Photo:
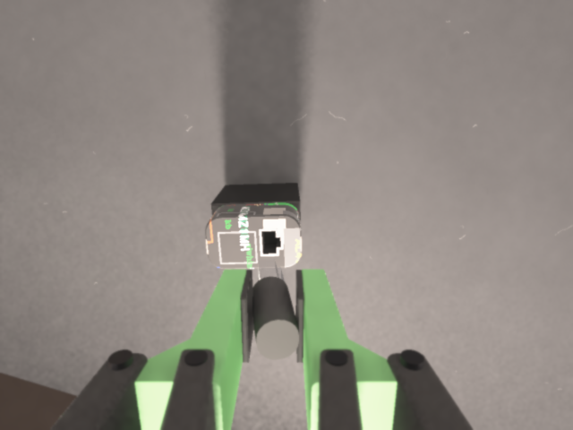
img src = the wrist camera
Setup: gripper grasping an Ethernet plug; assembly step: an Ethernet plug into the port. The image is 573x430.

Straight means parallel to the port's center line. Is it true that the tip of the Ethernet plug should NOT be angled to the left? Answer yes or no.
yes
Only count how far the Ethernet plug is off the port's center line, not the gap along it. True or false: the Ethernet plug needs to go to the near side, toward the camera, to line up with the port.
False
